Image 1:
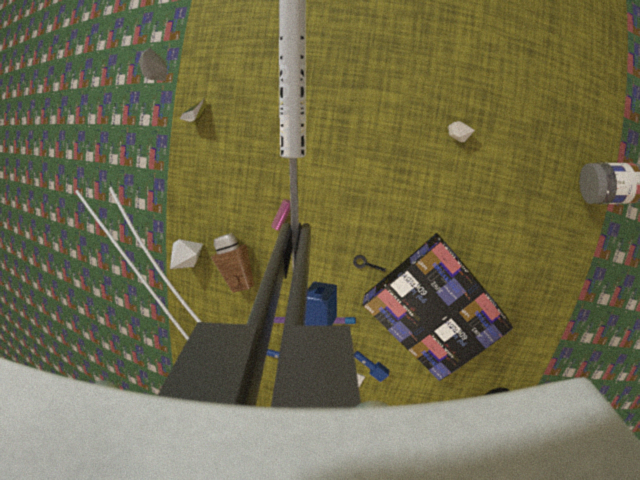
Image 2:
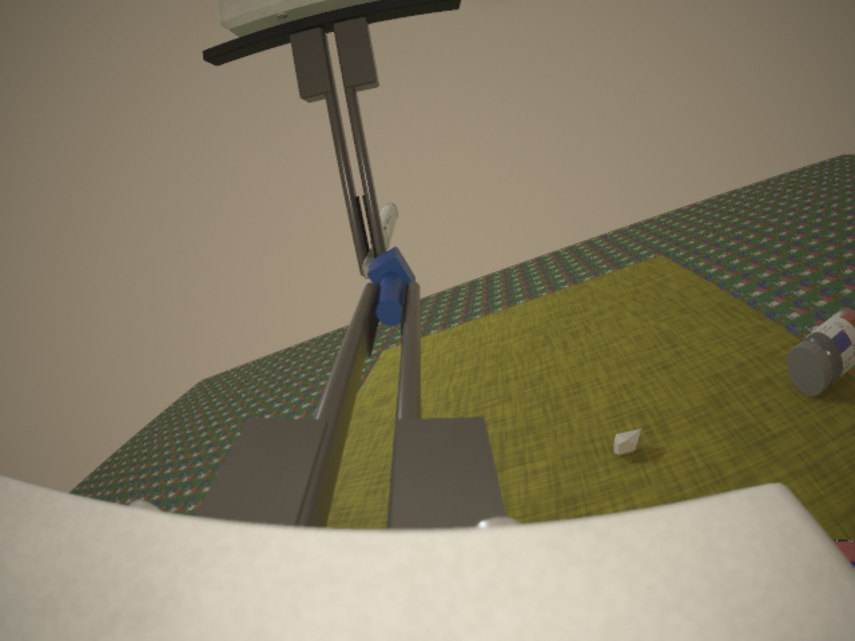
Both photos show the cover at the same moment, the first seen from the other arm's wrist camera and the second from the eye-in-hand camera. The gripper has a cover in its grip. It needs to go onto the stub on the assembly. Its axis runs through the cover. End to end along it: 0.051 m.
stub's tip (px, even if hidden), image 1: (296, 289)
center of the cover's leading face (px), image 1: (320, 290)
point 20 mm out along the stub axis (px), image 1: (298, 321)
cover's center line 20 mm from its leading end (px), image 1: (321, 322)
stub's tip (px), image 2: (366, 272)
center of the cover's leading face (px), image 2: (393, 269)
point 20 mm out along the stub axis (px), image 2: (361, 286)
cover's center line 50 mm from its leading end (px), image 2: (390, 311)
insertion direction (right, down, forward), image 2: [-0.02, -0.38, 0.93]
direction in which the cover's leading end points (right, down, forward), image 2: [-0.05, -0.37, 0.93]
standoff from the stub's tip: 1.0 mm
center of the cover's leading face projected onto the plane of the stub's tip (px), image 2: (393, 268)
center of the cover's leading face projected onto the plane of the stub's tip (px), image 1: (320, 288)
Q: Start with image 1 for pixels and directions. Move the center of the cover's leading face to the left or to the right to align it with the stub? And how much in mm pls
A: left, 11.4 mm
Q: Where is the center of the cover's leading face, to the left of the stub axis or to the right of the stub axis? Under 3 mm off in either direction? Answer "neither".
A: right
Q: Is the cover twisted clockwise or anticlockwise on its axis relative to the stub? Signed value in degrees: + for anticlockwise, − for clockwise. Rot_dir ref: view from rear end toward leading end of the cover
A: 20
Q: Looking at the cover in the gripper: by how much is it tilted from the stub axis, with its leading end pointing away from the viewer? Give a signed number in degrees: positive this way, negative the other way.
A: 0
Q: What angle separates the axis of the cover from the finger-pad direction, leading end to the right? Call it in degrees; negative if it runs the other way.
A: -2
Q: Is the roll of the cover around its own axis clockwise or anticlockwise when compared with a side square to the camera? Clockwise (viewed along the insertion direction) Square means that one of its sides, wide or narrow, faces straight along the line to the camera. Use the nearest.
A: anticlockwise
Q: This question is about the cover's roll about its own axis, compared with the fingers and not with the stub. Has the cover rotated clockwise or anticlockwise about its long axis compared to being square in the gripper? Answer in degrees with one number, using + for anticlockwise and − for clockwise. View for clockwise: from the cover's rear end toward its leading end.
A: 28
